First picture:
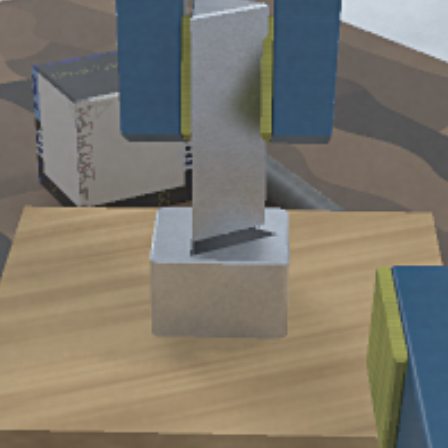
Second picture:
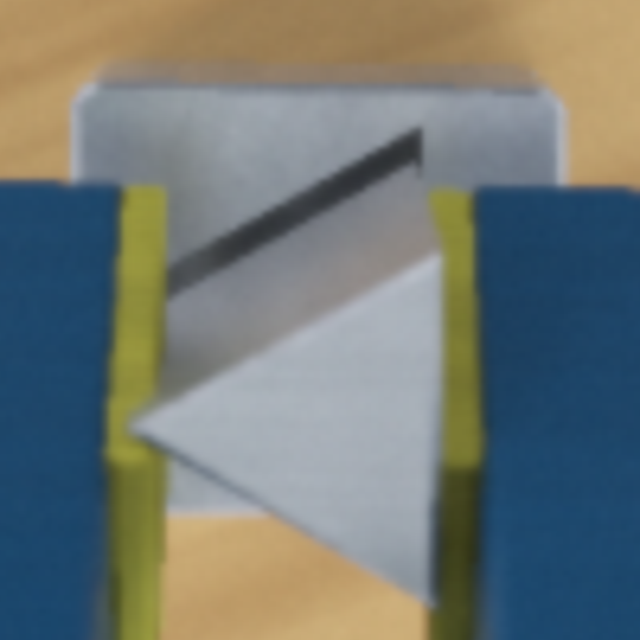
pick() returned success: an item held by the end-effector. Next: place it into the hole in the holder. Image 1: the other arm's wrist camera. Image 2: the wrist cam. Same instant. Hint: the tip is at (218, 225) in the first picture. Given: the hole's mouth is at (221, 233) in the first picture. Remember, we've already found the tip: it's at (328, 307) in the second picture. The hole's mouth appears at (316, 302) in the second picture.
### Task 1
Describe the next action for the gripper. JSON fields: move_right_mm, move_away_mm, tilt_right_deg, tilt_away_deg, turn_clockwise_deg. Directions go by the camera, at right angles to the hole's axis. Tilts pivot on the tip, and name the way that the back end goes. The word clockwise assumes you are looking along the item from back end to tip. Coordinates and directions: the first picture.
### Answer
{"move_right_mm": 0.5, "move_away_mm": 0.0, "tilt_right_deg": 0, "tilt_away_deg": 0, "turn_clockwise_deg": 0}
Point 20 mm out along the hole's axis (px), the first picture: (221, 125)
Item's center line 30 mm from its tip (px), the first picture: (218, 58)
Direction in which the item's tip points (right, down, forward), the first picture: [0.01, 0.85, 0.53]
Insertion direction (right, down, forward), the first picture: [0.00, 0.85, 0.53]
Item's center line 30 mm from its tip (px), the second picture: (333, 398)
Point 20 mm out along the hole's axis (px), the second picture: (318, 359)
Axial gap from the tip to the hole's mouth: 1.6 mm
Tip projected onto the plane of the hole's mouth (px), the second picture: (327, 303)
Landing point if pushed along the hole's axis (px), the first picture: (218, 233)
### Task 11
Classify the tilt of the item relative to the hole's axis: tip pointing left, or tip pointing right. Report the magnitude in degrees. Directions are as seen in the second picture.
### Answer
0 deg
